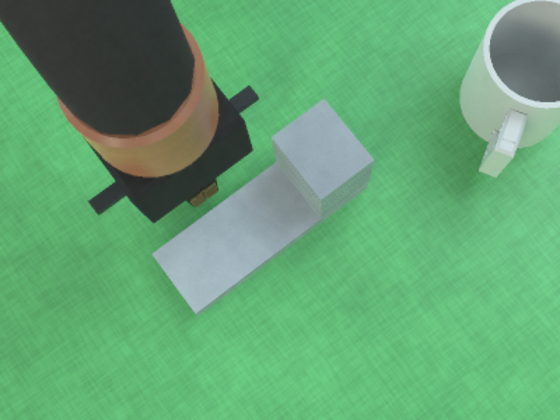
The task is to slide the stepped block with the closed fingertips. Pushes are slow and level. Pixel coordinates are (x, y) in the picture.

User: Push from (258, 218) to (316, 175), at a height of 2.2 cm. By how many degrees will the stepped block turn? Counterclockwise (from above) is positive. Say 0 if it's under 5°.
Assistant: 0
